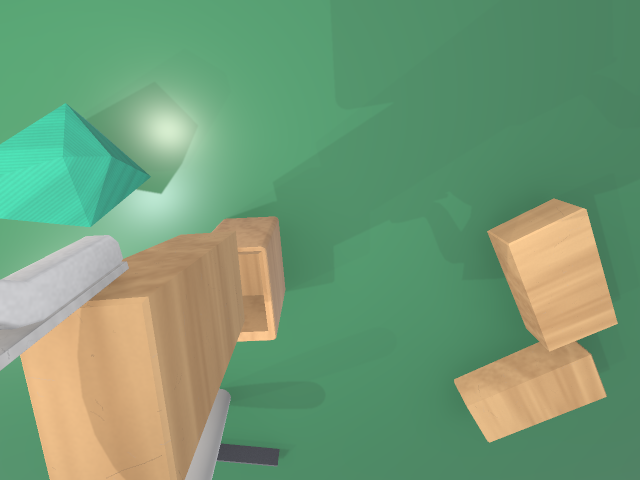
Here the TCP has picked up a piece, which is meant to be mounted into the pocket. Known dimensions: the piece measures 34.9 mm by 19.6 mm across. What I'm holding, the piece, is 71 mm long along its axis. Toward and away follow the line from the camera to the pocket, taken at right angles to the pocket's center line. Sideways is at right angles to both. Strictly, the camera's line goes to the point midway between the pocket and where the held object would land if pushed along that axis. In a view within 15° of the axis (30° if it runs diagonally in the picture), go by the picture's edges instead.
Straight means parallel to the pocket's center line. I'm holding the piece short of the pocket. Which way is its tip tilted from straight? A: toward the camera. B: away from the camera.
B

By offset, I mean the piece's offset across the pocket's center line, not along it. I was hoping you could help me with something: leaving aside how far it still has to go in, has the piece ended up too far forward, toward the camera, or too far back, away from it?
forward

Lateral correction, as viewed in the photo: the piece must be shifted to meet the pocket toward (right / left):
Right

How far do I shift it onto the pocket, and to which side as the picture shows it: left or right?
11.1 mm to the right

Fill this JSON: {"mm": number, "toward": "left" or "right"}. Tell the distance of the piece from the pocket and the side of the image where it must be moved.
{"mm": 11.1, "toward": "right"}
